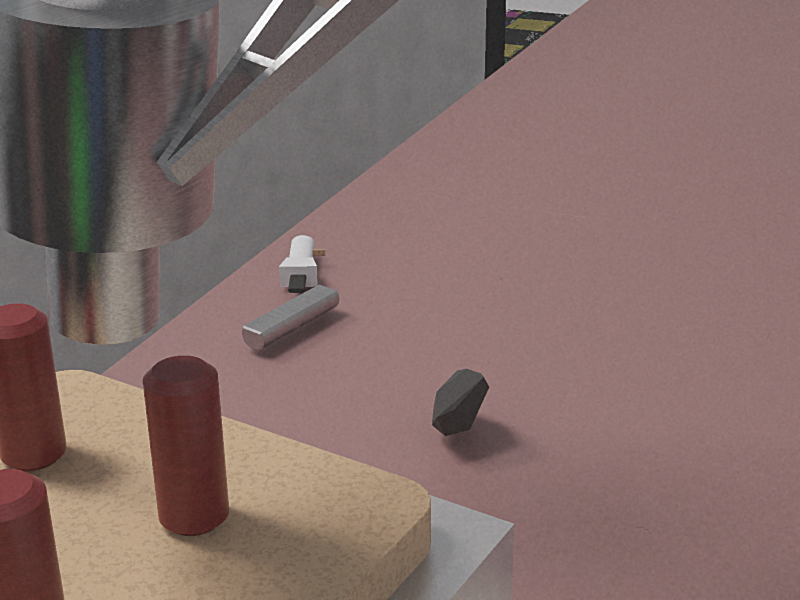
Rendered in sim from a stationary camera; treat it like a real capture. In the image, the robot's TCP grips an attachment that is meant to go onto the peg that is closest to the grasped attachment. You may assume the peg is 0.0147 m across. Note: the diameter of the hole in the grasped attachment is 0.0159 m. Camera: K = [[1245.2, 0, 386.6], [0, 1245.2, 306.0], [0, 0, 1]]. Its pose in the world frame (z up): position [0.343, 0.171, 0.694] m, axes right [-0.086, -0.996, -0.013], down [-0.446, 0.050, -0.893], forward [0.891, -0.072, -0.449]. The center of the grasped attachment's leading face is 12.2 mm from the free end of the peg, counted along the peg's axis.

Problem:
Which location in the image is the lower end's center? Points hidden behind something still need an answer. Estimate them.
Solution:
[104, 316]
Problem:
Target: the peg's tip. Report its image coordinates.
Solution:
[179, 368]
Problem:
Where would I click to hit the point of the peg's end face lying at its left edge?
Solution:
[151, 371]
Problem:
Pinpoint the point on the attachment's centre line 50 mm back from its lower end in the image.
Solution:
[99, 65]
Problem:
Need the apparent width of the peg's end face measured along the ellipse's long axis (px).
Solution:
55 px
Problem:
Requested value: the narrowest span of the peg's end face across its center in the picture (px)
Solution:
26 px
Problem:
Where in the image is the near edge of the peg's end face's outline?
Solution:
[181, 381]
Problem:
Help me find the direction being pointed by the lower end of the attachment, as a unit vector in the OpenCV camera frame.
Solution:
[-0.10, 0.85, 0.51]
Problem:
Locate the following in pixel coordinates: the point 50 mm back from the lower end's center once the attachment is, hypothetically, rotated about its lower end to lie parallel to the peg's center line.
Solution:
[71, 58]
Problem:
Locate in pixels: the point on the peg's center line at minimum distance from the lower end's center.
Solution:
[173, 312]
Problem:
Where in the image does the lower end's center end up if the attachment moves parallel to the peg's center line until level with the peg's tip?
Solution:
[111, 372]
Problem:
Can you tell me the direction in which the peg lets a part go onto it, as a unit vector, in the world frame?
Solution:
[0.00, 0.00, -1.00]
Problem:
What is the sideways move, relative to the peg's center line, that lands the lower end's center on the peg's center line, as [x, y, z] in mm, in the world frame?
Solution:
[0.0, -13.1, 0.0]
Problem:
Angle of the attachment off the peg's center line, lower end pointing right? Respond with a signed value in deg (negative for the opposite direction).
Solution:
-5
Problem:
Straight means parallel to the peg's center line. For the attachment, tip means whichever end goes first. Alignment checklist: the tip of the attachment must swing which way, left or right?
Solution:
right
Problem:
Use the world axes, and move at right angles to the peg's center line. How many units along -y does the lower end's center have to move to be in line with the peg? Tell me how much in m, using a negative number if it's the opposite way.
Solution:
0.013
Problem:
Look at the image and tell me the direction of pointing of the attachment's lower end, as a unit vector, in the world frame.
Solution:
[0.08, 0.10, -0.99]
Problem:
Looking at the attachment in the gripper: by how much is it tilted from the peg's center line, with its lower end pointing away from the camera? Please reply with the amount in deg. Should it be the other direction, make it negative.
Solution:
5
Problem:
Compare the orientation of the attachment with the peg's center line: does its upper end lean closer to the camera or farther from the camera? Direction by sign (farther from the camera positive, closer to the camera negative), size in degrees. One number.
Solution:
-5
